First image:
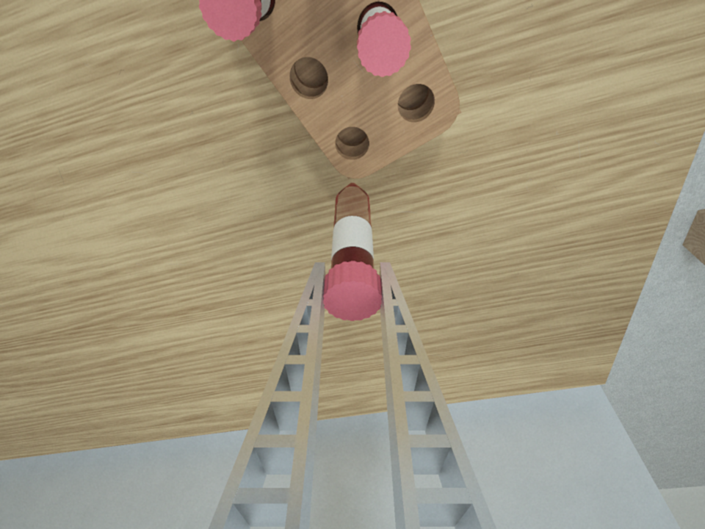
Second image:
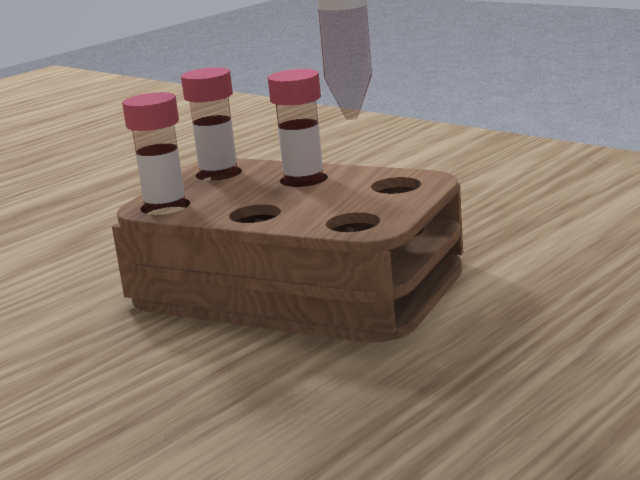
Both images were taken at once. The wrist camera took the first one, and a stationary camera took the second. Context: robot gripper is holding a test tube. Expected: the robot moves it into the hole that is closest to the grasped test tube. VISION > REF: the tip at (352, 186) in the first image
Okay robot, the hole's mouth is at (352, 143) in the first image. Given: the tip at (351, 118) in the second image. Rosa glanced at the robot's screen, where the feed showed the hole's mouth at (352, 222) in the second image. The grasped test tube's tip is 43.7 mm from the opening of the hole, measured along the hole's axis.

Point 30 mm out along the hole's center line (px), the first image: (352, 165)
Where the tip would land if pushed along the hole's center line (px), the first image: (352, 151)
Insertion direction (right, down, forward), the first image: [0.00, -0.67, 0.74]
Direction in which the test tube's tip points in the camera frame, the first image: [0.00, -0.67, 0.74]

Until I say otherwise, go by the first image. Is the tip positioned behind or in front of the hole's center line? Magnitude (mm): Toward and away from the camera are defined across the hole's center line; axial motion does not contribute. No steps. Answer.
5 mm behind
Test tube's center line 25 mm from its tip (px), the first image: (352, 211)
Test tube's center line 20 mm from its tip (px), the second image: (347, 66)
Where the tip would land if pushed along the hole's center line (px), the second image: (360, 225)
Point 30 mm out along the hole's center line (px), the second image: (346, 150)
